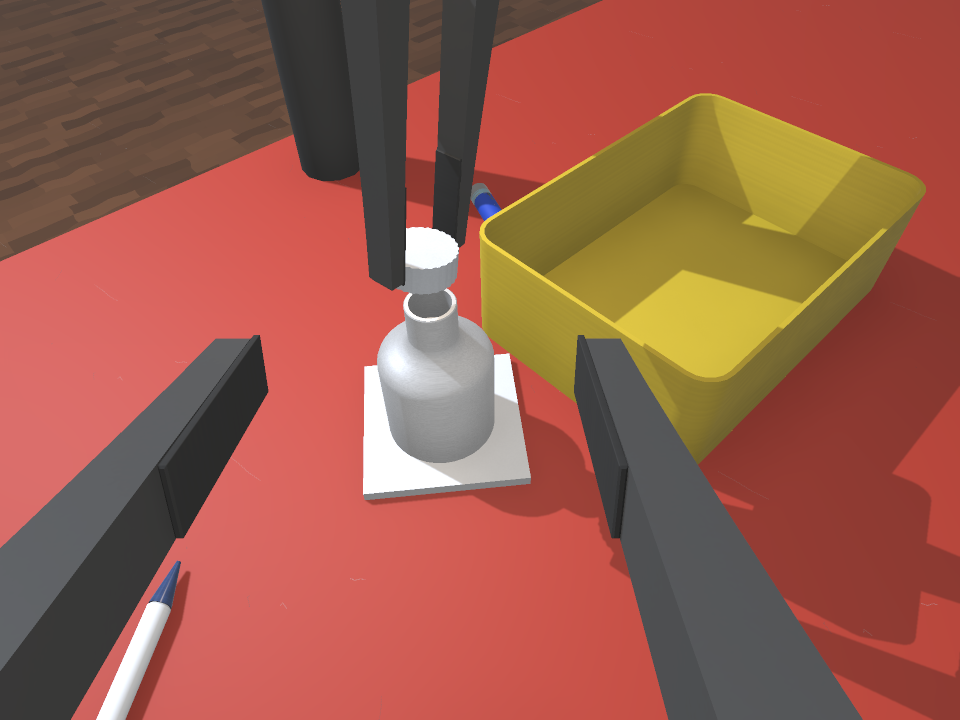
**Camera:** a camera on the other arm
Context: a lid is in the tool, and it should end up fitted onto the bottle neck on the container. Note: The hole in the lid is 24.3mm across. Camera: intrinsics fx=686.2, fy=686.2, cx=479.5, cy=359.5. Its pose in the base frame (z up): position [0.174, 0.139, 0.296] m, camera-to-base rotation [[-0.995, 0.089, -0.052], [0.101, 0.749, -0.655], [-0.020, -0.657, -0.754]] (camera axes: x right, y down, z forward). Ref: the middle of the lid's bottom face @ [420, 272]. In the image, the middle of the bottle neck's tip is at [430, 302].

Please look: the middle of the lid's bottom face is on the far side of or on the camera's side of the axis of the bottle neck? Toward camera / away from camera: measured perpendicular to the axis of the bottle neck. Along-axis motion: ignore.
Camera's side
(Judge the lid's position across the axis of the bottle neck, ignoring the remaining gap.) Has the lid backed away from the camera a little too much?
No
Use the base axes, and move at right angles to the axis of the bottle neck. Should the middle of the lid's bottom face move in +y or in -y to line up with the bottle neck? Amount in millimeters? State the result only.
4.8 mm -y
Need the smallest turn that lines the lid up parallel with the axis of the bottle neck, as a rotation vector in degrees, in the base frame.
[-6, 7, 0]
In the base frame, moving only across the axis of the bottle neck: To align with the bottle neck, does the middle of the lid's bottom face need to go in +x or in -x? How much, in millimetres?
2.5 mm -x
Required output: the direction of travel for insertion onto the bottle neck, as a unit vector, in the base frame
[0.00, 0.00, -1.00]
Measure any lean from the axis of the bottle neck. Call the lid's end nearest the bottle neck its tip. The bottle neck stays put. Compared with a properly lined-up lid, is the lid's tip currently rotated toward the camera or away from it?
The tip is rotated 6° toward the camera.
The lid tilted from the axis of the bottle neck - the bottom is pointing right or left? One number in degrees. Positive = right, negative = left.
-7
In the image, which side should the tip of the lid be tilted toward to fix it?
Right
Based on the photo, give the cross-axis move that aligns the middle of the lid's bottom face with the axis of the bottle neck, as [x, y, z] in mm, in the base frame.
[-2.5, -4.8, 0.0]
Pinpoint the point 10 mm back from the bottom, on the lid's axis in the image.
[421, 251]
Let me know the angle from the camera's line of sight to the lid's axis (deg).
55
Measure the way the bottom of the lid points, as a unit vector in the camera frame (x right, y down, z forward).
[-0.09, 0.73, 0.67]
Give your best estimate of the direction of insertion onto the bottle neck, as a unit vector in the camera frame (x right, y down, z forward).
[0.02, 0.66, 0.75]
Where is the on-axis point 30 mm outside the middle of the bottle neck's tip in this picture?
[424, 248]
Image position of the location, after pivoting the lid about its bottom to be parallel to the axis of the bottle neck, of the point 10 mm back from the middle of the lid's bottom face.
[418, 252]
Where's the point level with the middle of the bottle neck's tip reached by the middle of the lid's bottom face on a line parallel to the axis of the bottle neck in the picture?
[424, 311]
